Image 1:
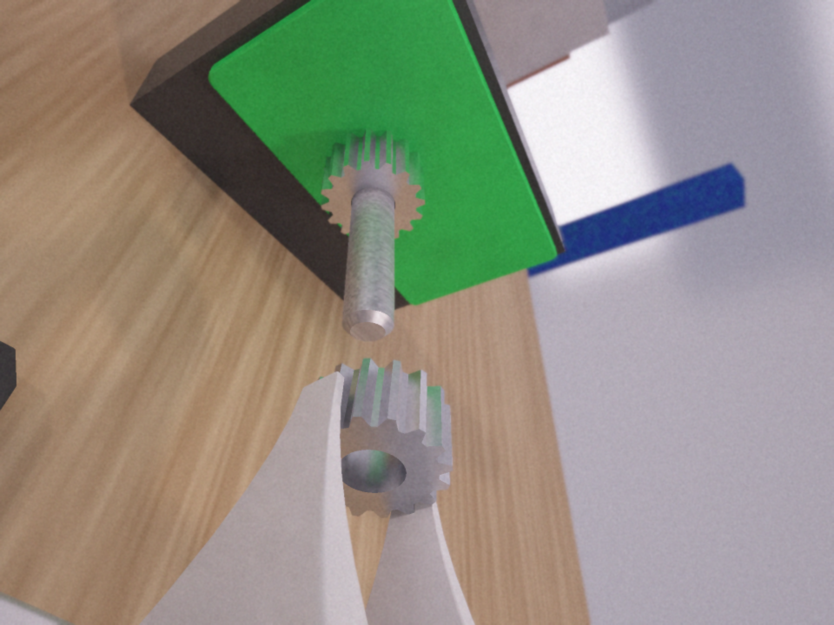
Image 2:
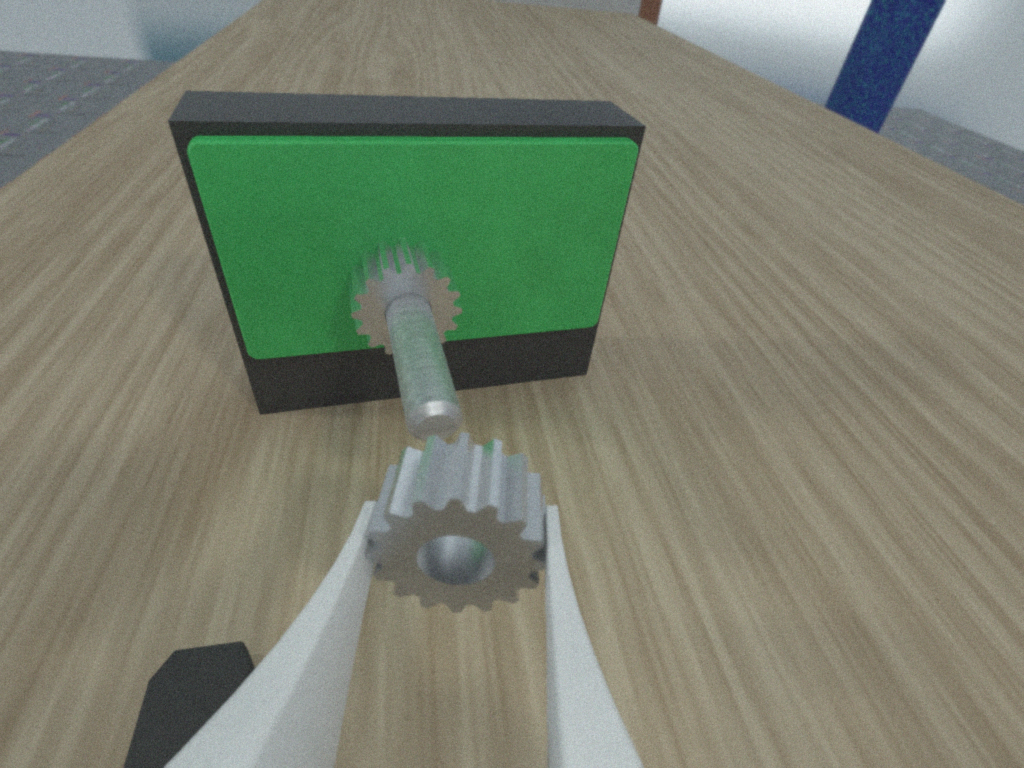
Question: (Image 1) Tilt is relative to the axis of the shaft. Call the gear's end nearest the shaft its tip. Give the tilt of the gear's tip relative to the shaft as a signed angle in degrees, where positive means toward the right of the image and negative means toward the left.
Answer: +4.5°

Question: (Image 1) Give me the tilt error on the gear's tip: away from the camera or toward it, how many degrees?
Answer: Away from the camera, 18.4°

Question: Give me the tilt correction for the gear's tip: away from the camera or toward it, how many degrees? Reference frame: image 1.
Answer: Toward the camera, 18.4°

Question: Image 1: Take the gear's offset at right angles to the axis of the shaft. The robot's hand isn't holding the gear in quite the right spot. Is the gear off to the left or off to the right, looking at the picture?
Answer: It's off to the right.
